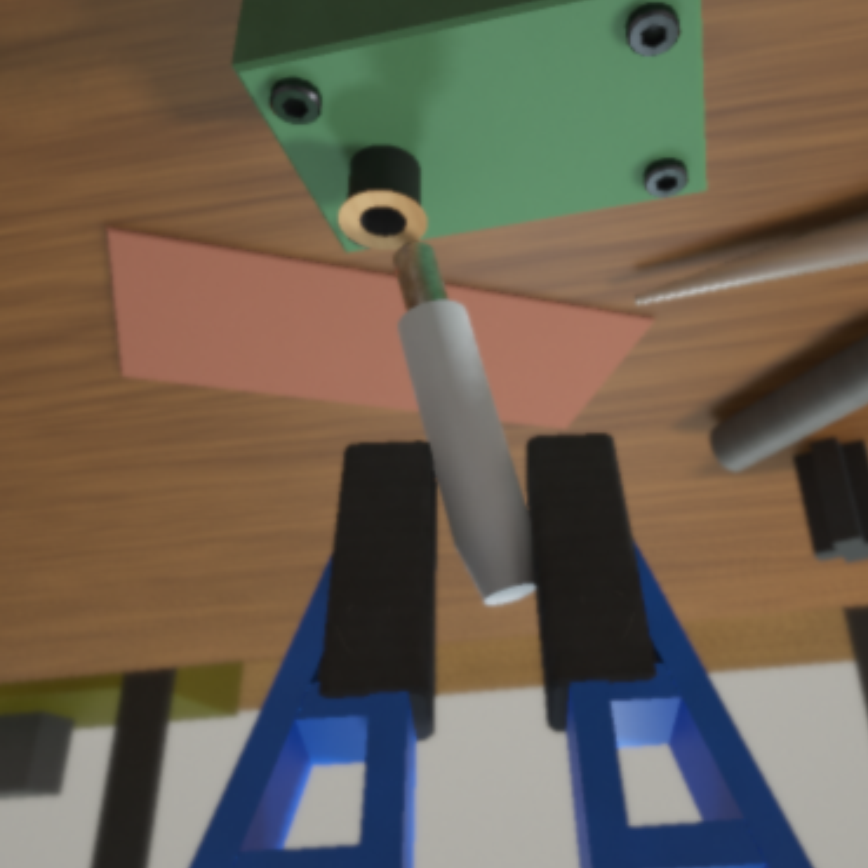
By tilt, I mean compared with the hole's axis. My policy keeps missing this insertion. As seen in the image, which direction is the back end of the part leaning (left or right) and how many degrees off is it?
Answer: Right, 14 degrees
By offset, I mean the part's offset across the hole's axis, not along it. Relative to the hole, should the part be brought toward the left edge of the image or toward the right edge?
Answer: It should be brought toward the left edge.
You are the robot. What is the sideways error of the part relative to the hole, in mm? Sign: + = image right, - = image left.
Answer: +4 mm
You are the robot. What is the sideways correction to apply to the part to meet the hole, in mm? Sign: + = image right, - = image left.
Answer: -4 mm
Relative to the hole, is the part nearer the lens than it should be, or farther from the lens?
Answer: Farther
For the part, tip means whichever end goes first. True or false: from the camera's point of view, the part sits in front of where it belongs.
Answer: False
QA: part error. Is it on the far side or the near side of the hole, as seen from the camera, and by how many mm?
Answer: Far side, 4 mm
